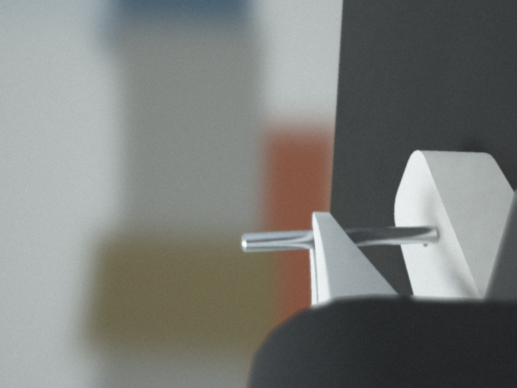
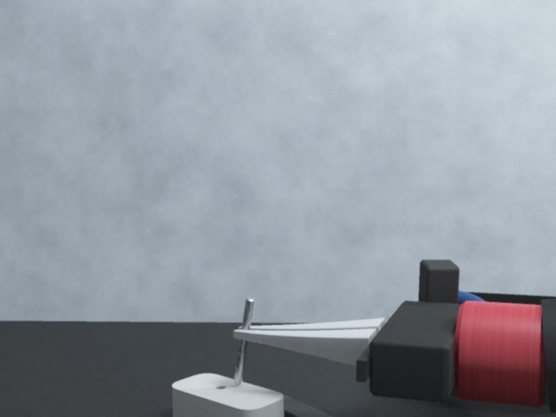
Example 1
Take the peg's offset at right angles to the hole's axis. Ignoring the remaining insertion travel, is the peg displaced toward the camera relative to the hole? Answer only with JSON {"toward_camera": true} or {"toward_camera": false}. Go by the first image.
{"toward_camera": true}
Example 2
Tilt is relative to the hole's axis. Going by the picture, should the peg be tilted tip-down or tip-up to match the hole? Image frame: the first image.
tip-down
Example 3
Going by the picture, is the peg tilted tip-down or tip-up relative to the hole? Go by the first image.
tip-up
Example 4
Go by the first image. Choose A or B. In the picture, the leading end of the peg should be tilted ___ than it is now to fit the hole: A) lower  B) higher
A
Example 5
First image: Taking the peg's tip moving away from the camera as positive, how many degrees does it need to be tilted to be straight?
-9°
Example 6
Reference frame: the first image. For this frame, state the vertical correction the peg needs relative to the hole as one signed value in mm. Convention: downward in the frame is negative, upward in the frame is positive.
-1.0 mm
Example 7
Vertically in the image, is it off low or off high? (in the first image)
High
